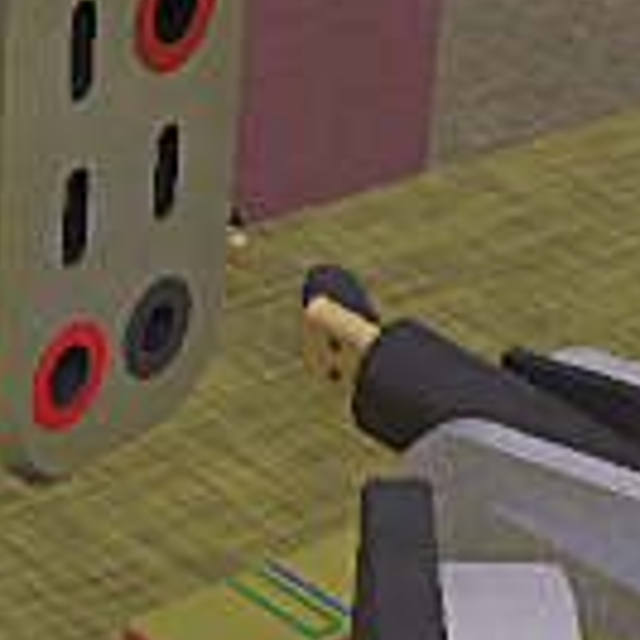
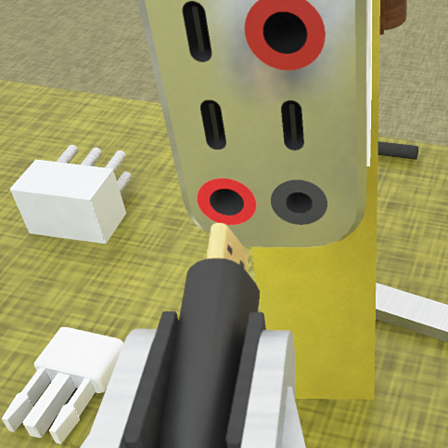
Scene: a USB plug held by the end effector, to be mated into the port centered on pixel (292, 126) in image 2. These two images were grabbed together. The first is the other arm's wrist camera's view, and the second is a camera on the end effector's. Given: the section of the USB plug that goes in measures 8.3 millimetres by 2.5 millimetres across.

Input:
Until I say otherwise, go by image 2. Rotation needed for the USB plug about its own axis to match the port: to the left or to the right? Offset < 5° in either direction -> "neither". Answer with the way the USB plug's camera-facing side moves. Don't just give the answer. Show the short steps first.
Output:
Across its tip, its midline runs from (222, 242) to (238, 238)
Matched to the port, that would run from (221, 240) to (239, 240)
So it's rolled about 18° to the left
Answer: right

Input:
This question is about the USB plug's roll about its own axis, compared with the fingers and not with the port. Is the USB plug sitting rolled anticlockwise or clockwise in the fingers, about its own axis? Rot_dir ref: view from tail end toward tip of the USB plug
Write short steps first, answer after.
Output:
Across its tip, its midline runs from (222, 242) to (238, 238)
Square in the fingers, that would run from (221, 240) to (239, 240)
So it's rolled about 18° anticlockwise
Answer: anticlockwise

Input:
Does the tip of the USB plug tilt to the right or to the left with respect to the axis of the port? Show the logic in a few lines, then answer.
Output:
Tip at (230, 240)
30 mm back along its center line: (202, 443)
If it were straight, that would be at (190, 421)
The difference has a component of 14.9 px to the right
At about 9.02 px/mm, that's 14.9 / 9.02 = 1.7 mm
Its tail end leans asin(1.7 / 30) = 3° that way, so its tip points to the left
Answer: left

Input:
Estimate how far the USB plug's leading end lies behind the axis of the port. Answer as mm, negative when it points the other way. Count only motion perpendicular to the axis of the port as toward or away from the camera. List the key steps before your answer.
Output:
Image 2: tip at (230, 240), port at (292, 126)
Image 1: tip at (311, 332), port at (166, 172)
Let g be the gap along the axis, d the offset away from image 2's camera, and s the offset to the right in image 2
s ≈ -5.8 mm
In image 2 it looks 16.9 mm out along the axis: 0.55 g + 0.84 d + 0.04 s = 16.9
In image 1 it looks 15.7 mm out along the axis: 0.84 g + 0.15 d + 0.52 s = 15.7
Solving: g = 21.1 mm, d = 6.6 mm
Answer: 6.6

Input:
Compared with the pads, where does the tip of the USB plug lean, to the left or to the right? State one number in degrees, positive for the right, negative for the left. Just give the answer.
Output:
-1

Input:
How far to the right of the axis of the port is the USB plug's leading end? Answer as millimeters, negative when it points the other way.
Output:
-5.8

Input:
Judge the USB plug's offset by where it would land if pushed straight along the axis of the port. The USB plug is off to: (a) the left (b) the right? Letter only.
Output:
a

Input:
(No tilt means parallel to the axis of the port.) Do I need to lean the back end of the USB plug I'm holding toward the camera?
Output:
Yes.
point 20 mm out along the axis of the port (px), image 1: (357, 243)
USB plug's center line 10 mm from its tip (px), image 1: (410, 389)
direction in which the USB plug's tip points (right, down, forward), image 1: [-0.76, -0.46, 0.45]
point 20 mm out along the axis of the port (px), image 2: (280, 207)
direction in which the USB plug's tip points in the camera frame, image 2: [0.00, -0.82, 0.58]
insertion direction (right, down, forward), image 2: [0.02, -0.71, 0.70]
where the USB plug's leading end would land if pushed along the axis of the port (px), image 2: (249, 153)
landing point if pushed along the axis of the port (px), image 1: (110, 252)

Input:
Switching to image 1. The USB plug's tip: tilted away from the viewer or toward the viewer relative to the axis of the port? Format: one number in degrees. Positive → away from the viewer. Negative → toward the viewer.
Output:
-6
